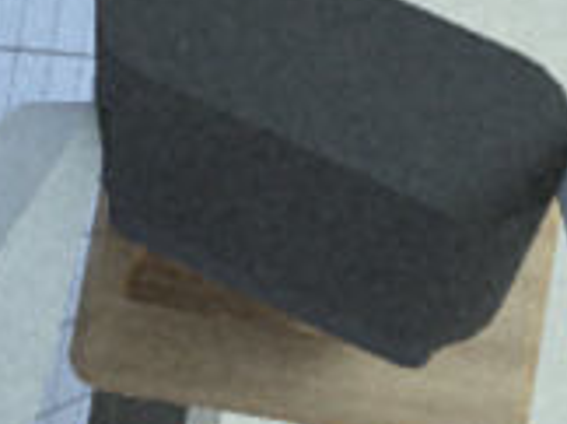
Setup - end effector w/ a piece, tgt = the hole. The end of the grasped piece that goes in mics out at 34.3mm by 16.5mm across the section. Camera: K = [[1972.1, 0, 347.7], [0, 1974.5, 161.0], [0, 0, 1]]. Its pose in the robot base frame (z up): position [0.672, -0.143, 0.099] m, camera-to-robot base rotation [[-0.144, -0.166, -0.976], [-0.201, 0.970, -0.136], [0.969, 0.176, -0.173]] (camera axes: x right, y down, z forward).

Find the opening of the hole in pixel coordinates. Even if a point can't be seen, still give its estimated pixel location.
[295, 248]

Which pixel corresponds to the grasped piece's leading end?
[295, 238]

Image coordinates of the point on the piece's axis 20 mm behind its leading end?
[316, 144]

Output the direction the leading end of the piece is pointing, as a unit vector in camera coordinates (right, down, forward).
[-0.12, 0.46, 0.88]

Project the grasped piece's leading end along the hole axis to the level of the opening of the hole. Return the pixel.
[295, 248]

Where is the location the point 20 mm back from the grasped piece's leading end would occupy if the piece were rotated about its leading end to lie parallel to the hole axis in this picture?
[293, 216]

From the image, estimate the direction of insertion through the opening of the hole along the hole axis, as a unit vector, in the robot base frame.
[-0.99, 0.00, -0.17]

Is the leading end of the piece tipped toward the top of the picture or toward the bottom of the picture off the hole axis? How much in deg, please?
19.6 degrees down

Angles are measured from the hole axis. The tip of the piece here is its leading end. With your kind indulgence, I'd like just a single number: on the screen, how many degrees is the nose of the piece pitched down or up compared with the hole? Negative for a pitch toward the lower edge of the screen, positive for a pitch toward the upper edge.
-19.6°

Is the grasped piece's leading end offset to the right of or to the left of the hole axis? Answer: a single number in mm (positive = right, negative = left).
+0.1

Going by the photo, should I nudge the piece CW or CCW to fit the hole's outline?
Nudge it 15.9° CCW.

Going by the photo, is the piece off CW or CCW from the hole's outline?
It's off 15.9° CW.

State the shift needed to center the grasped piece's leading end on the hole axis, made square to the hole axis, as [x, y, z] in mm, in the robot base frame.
[0.0, 0.0, -0.1]

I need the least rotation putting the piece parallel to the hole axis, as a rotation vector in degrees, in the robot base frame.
[-3, 2, 20]
